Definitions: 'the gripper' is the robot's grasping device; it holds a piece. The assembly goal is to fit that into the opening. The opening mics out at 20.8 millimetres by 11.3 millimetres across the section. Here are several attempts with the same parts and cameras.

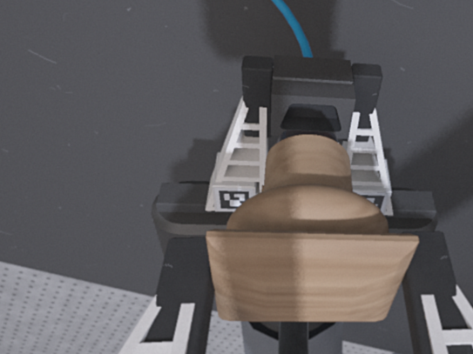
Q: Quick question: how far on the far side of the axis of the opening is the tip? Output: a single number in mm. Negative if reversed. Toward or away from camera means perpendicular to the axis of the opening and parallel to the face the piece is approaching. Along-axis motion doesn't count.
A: -11.1
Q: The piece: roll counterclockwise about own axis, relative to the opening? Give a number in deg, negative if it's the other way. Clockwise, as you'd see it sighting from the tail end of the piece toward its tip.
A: -0.3
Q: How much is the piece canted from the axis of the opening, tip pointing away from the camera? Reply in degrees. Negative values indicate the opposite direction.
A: -1.8
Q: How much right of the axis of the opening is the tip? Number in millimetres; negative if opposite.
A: -1.4
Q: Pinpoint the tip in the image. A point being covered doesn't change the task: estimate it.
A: (307, 144)
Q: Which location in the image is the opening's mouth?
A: (312, 117)
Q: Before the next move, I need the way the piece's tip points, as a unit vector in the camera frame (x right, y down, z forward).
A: [-0.06, -0.74, 0.67]

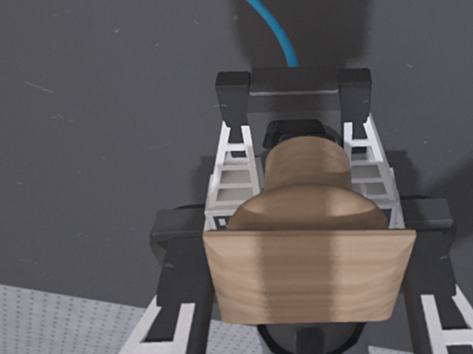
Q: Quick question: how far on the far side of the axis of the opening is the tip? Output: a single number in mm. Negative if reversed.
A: -4.0
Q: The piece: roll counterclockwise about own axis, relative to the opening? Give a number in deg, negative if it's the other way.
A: -3.7
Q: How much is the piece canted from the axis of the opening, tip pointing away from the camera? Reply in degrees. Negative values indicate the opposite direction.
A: 0.0
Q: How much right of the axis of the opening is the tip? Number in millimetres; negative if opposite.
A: 3.4
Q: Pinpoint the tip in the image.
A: (307, 147)
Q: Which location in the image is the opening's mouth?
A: (295, 134)
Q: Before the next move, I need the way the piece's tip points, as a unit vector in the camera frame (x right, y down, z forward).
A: [-0.06, -0.72, 0.69]

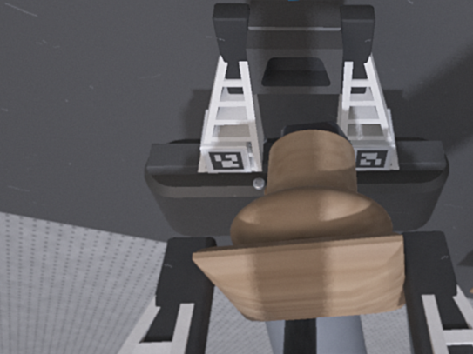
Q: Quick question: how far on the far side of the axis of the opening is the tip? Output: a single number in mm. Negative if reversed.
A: 3.1
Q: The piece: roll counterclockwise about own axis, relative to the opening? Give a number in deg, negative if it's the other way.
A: 9.9
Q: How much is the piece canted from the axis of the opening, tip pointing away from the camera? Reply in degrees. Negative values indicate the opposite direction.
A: 0.0
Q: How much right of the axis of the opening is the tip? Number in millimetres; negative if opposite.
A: 4.6
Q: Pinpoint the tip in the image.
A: (312, 135)
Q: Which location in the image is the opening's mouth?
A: (295, 72)
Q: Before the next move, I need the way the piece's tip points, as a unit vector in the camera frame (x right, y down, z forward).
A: [-0.03, -0.81, 0.59]

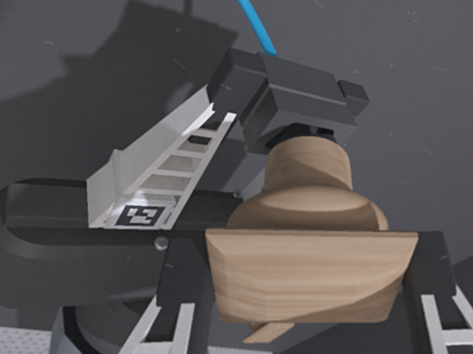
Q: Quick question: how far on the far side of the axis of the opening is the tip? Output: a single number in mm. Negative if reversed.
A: 0.1
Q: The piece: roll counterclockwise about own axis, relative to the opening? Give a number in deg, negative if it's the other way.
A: 27.3
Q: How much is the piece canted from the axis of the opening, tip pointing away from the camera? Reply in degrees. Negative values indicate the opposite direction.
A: 12.7
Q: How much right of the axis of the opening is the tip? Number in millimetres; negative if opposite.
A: 0.0
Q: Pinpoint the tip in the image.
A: (307, 147)
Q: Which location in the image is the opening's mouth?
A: (304, 139)
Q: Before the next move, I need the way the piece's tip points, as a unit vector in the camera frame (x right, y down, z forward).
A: [-0.06, -0.72, 0.69]

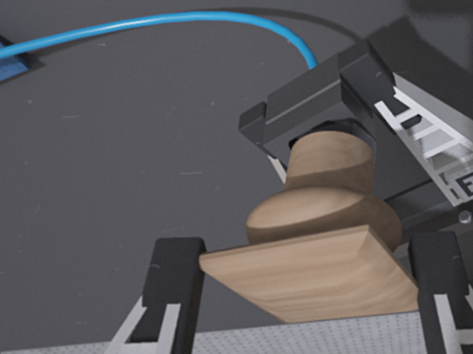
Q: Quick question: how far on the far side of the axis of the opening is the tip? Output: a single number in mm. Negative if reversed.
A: -3.1
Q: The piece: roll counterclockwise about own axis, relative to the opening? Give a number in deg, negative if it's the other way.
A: -7.2
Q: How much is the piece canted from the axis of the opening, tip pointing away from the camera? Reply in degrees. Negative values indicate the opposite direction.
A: -5.5
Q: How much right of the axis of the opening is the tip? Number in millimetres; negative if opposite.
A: 4.4
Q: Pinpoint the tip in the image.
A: (335, 138)
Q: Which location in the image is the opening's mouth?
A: (319, 142)
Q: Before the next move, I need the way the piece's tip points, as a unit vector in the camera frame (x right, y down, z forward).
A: [0.09, -0.79, 0.61]

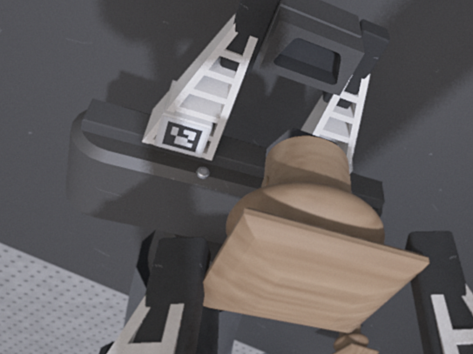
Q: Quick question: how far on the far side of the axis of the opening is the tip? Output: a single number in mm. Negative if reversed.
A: 11.4
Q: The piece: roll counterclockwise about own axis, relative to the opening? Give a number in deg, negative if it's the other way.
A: -2.3
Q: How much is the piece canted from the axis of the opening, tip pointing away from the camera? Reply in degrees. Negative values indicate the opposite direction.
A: 0.2
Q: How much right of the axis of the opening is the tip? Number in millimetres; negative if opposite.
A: -1.7
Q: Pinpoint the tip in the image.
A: (307, 148)
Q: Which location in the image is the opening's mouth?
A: (311, 60)
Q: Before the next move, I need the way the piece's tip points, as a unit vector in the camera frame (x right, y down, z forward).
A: [-0.06, -0.72, 0.70]

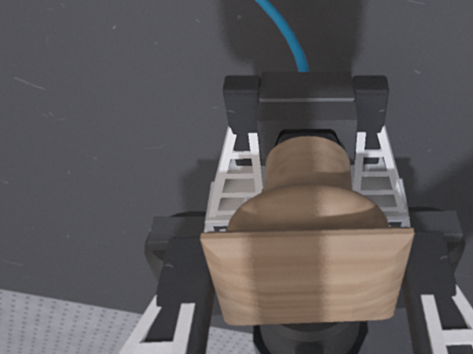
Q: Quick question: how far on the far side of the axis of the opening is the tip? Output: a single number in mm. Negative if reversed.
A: 0.0
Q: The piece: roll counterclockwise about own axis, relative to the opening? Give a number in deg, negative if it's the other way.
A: 0.0
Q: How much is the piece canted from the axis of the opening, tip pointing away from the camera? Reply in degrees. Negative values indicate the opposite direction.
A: 0.0
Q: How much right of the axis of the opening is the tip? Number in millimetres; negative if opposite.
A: 0.0
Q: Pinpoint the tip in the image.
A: (307, 147)
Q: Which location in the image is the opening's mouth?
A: (307, 144)
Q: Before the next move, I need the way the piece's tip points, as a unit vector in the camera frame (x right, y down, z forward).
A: [-0.06, -0.72, 0.69]

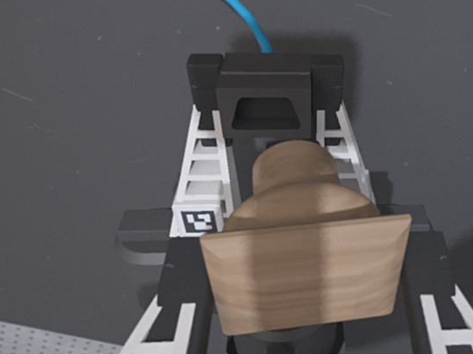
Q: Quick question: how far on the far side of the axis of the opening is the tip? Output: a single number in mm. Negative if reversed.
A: 4.1
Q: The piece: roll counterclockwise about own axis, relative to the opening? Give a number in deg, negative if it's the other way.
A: 0.2
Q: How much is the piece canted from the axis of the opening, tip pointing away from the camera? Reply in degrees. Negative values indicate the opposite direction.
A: -1.9
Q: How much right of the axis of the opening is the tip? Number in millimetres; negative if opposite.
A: 8.4
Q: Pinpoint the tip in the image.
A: (292, 154)
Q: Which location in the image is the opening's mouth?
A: (265, 113)
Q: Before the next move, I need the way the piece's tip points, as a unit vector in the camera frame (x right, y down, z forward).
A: [-0.17, -0.66, 0.73]
